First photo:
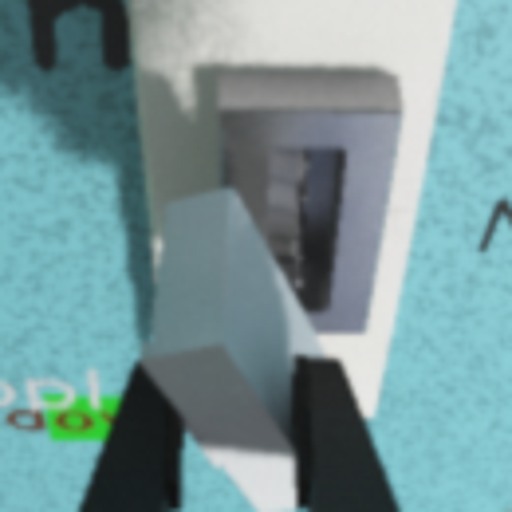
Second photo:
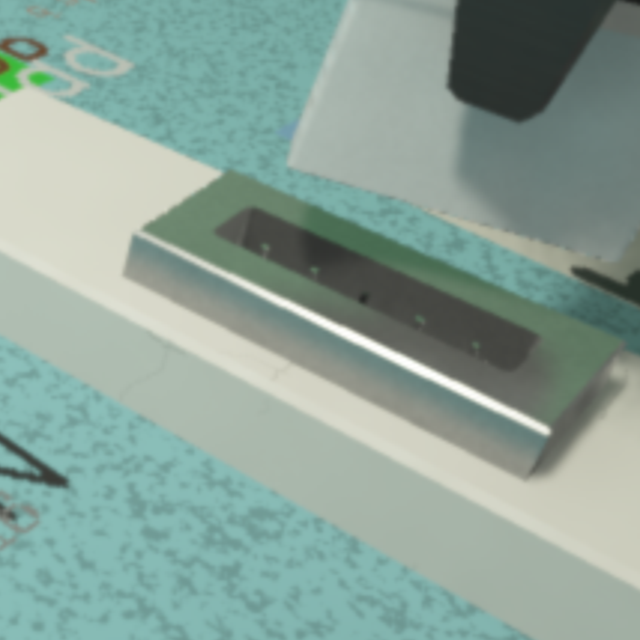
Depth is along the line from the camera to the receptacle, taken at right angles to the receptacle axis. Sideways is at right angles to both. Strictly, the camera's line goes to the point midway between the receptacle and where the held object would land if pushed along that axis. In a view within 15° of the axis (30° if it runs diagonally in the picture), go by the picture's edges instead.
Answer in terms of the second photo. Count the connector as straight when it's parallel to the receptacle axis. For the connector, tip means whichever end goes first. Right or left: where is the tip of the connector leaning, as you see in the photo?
left
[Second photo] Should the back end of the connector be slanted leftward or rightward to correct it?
It should be slanted leftward.
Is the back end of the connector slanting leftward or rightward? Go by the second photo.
It slants rightward.
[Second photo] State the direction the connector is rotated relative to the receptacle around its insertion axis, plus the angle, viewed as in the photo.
counterclockwise, 22°
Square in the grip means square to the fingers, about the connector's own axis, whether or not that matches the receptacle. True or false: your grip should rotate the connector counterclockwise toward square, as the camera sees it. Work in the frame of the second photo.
False
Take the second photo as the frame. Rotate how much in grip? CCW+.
-22°
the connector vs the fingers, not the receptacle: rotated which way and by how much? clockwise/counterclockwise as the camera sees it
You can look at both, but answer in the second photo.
counterclockwise, 22°
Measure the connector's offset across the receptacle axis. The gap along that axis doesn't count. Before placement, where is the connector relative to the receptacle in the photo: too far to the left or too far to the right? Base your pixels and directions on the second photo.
It's too far to the right.
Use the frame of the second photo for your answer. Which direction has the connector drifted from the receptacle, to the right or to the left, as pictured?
It has drifted to the right.
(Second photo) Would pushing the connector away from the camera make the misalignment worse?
Yes
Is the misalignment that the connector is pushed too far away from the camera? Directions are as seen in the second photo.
Yes
